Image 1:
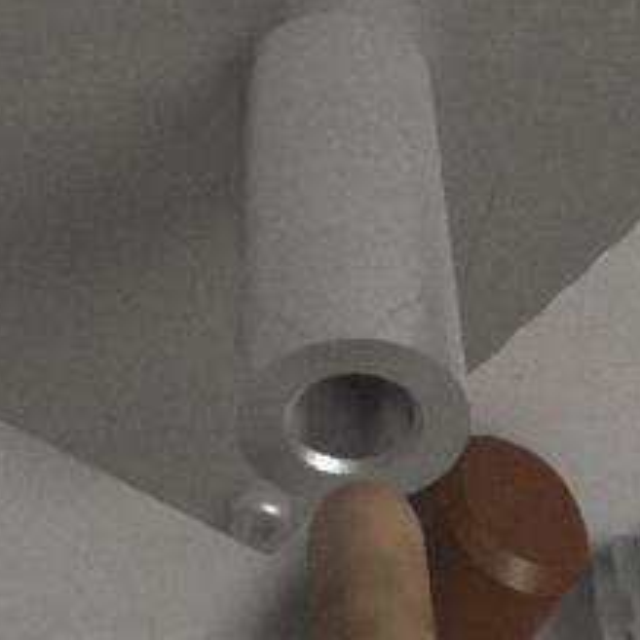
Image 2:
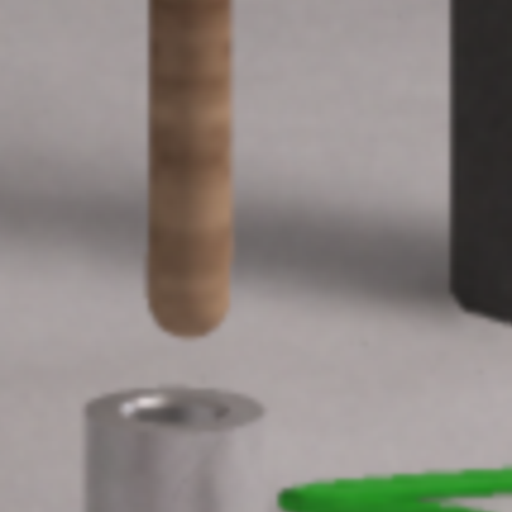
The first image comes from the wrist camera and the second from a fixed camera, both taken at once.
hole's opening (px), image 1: (353, 424)
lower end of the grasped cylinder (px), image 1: (360, 494)
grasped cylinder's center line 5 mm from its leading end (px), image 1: (366, 562)
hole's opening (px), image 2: (174, 410)
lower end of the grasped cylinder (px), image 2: (188, 336)
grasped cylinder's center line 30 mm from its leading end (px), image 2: (190, 25)
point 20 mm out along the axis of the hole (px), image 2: (174, 202)
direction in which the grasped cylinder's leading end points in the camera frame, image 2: [0.00, 0.98, 0.20]
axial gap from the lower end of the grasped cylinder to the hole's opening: 6.9 mm
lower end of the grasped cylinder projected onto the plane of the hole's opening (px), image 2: (188, 407)
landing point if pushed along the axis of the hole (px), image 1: (355, 408)
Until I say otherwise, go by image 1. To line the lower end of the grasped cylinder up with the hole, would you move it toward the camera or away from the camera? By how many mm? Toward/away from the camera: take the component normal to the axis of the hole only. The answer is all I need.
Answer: away, 1.6 mm
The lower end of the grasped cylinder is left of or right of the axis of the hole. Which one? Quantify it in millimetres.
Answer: right, 0.3 mm
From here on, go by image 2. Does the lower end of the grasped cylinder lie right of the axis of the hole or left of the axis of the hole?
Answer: right
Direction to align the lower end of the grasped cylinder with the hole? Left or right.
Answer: left
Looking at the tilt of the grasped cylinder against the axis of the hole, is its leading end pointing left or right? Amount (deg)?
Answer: 0 degrees
